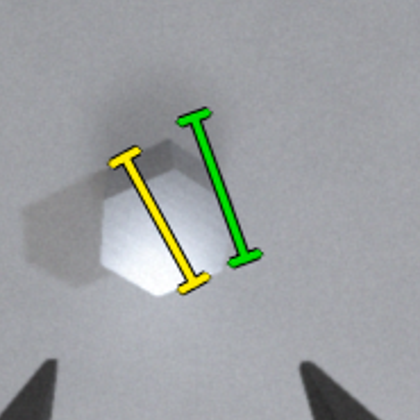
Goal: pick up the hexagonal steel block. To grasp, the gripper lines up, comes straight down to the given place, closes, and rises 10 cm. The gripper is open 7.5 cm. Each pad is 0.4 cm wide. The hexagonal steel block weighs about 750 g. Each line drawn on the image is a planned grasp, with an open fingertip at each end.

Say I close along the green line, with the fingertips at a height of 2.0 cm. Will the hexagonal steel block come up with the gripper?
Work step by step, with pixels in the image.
Open fingertips: (194, 117) and (245, 258)
Way in: clear.
The fingers overlap it by 1.5 cm from their tips.
They meet a corner or a slope.
That's too steep for friction to hold.
Answer: No
